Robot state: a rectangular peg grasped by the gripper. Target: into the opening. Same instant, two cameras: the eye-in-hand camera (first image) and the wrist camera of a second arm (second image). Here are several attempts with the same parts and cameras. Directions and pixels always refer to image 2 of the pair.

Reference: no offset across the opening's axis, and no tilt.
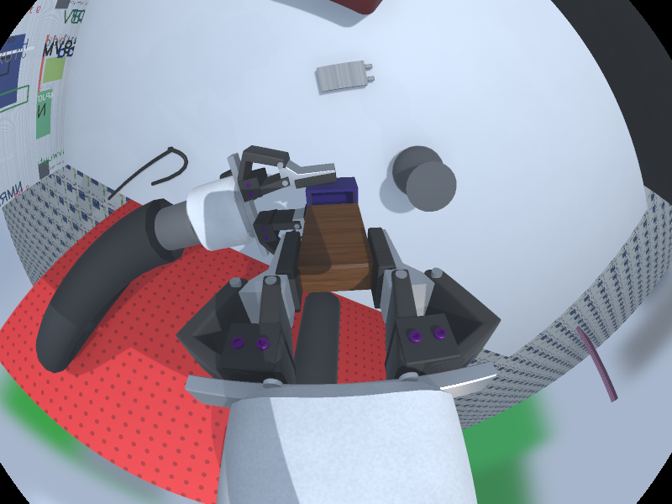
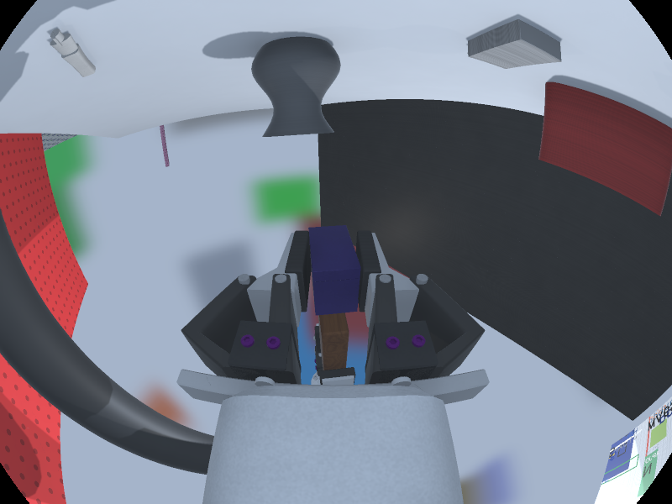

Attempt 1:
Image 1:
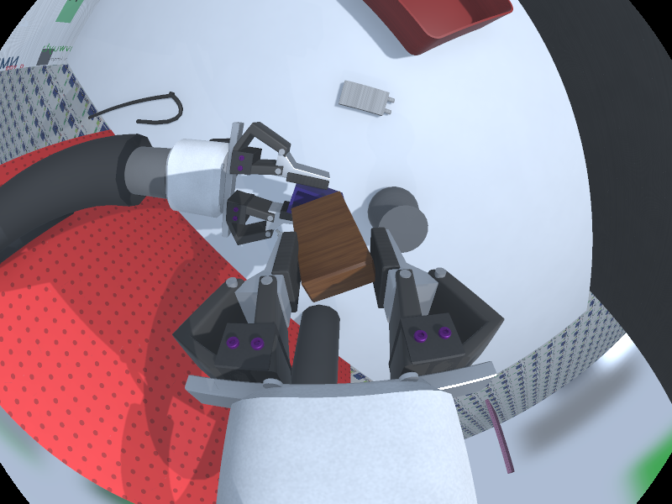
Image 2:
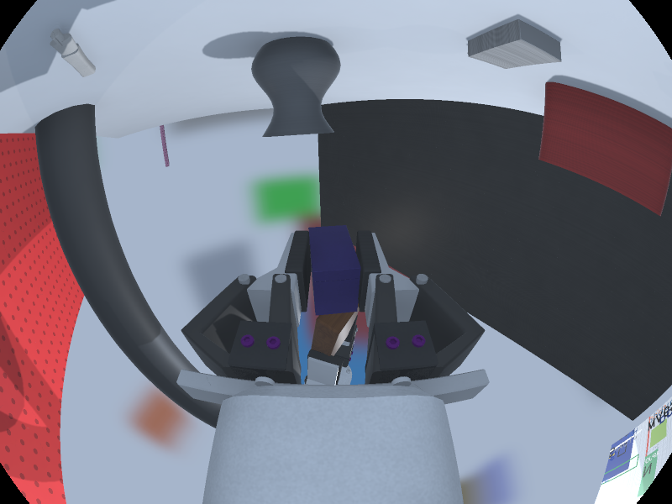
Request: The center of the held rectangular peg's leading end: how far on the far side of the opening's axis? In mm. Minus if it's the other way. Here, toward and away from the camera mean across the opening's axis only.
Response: 1.0
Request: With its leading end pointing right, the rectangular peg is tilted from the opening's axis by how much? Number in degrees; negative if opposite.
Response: 8

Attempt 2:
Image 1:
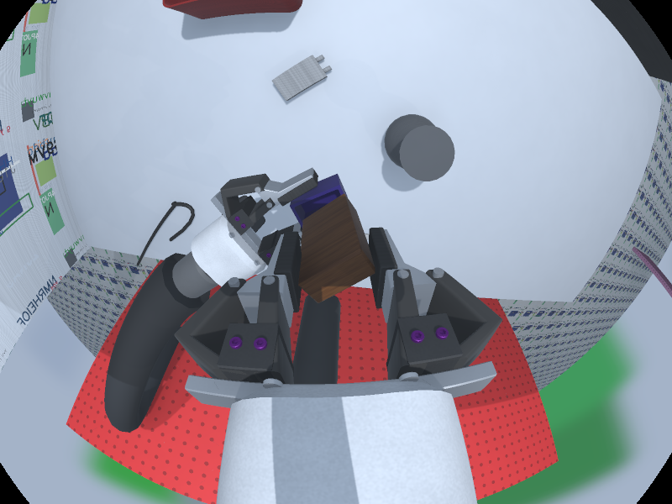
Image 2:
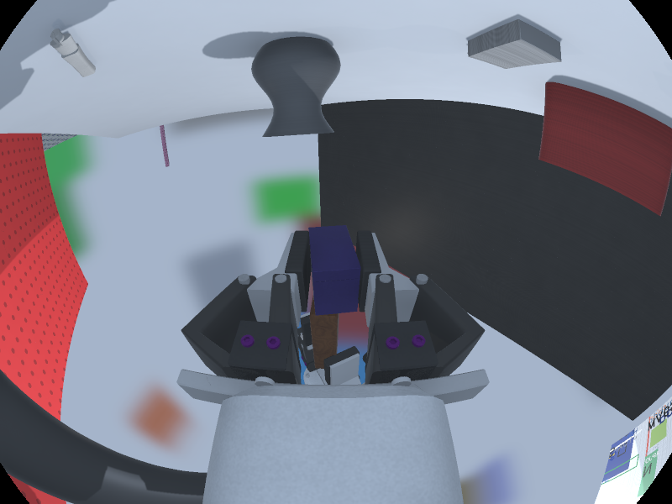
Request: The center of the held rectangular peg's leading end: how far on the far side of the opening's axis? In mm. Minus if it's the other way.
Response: 5.5
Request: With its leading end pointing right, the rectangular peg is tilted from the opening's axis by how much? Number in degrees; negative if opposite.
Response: 0

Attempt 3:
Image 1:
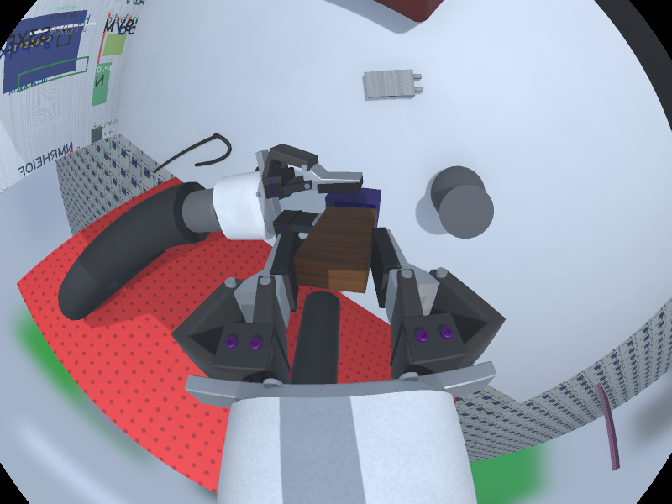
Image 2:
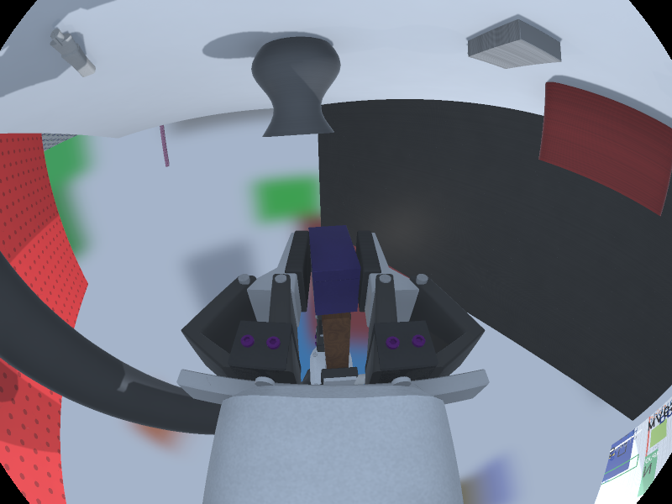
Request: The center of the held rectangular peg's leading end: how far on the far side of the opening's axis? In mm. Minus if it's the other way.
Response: 2.3
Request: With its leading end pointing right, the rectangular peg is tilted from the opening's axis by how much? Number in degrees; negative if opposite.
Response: -1

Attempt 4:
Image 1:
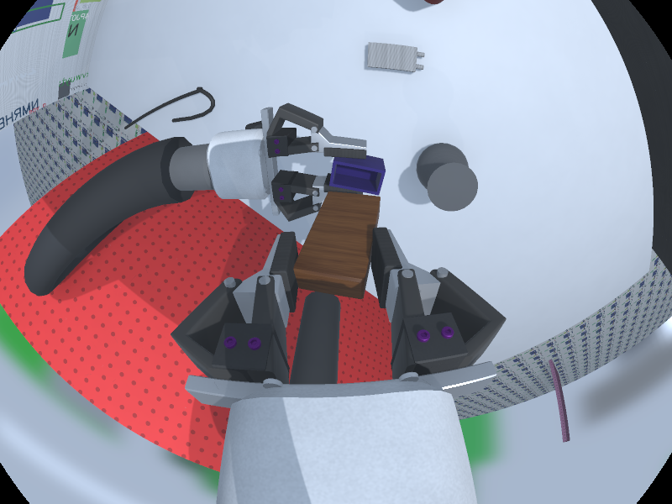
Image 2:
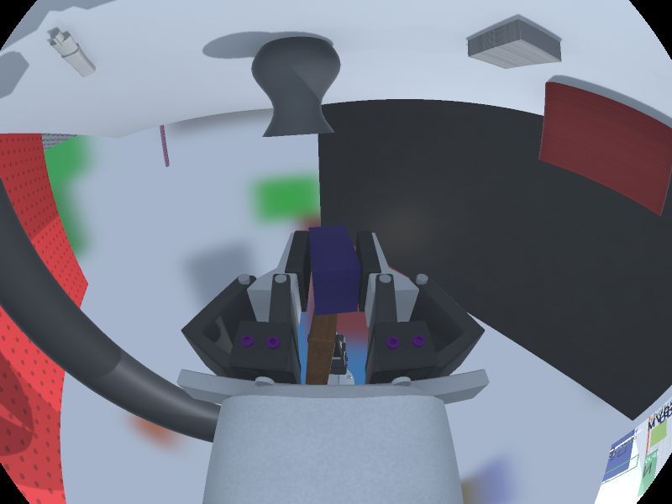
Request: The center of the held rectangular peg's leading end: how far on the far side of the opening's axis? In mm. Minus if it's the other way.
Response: -0.4
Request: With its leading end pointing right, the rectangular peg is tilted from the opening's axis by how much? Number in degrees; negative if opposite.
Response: 7

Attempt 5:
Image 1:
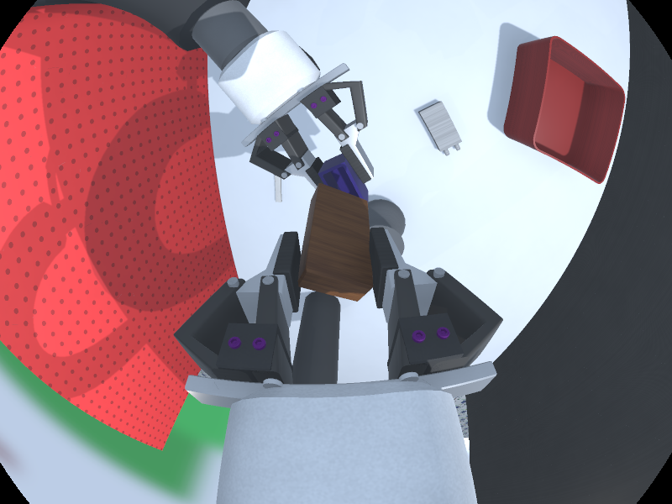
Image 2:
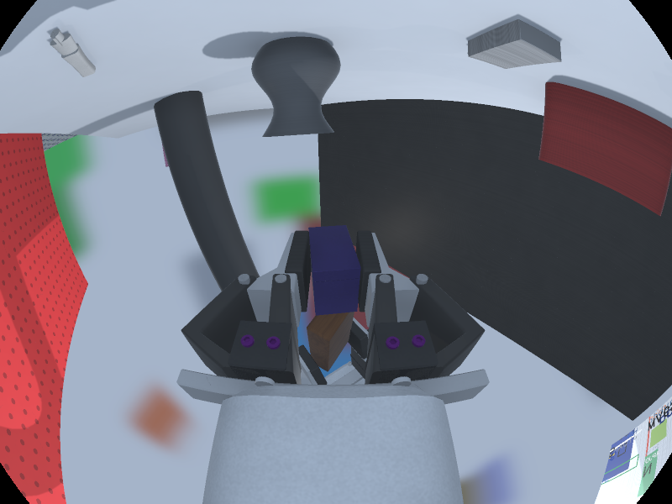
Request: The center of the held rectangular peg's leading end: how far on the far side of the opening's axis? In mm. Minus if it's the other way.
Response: -2.4
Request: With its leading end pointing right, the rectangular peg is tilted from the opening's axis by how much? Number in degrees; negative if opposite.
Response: 2
